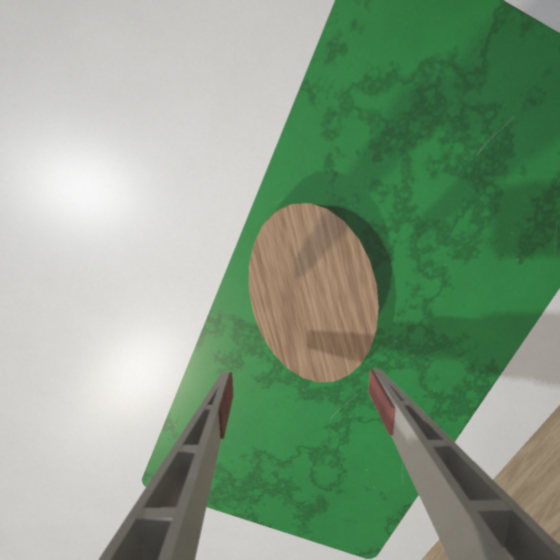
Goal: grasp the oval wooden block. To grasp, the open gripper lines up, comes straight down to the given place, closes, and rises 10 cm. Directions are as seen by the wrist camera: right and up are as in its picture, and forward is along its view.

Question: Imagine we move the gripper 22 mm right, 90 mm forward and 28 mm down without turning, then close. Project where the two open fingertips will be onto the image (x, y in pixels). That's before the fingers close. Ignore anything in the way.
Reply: [281, 379] and [362, 377]

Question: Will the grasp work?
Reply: No.

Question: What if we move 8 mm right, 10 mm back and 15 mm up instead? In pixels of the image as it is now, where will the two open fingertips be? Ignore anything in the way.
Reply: [248, 355] and [394, 352]

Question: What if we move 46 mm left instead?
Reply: [129, 383] and [266, 381]

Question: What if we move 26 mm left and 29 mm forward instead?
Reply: [193, 365] and [305, 363]

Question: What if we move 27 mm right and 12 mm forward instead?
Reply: [291, 375] and [416, 373]
